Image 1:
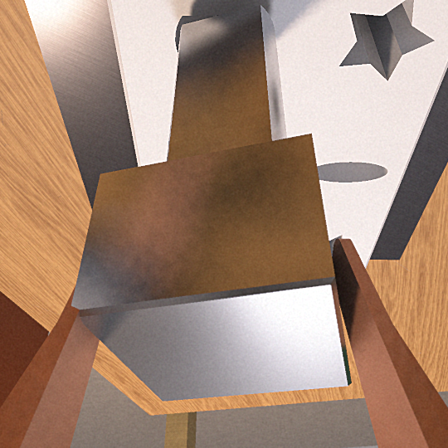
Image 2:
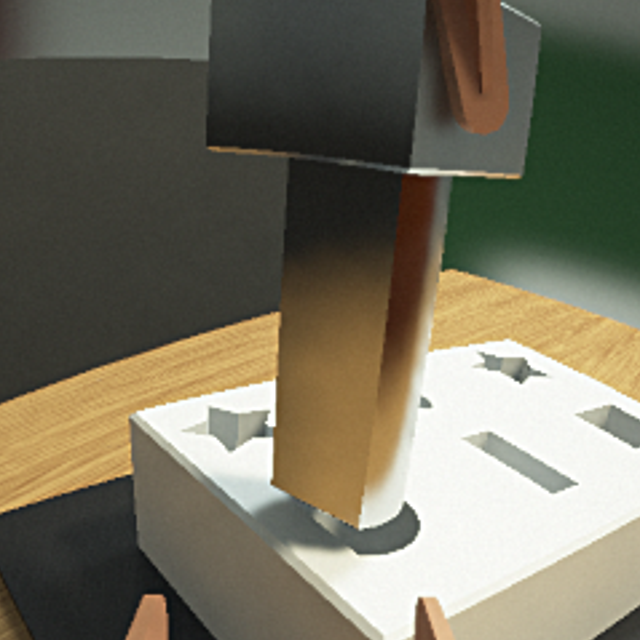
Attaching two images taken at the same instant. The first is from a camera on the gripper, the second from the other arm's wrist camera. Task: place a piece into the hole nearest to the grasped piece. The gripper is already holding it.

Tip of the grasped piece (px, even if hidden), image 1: [227, 38]
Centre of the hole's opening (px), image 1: [221, 41]
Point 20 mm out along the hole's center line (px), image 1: [221, 71]
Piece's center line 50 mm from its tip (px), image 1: [227, 126]
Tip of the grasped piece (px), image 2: [336, 495]
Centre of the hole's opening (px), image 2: [355, 516]
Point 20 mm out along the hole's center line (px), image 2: [363, 452]
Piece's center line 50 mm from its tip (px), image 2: [356, 314]
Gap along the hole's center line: 0.0073 m
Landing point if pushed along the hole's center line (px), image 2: [333, 518]
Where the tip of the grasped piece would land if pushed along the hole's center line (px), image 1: [227, 27]
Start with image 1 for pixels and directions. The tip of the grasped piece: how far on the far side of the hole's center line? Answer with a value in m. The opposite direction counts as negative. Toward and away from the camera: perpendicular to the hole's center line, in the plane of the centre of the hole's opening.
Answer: -0.0057
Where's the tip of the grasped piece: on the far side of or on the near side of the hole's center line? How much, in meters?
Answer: Near side, 0.0057 m
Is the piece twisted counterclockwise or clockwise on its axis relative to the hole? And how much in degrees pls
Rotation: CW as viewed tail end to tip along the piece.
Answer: Counterclockwise, 14.6°
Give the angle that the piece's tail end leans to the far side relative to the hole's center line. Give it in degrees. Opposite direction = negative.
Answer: 0.0
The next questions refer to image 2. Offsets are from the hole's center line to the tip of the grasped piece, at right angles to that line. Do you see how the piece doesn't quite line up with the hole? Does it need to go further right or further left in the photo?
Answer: It needs to go further right.
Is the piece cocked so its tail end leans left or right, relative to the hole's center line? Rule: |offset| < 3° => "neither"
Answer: neither
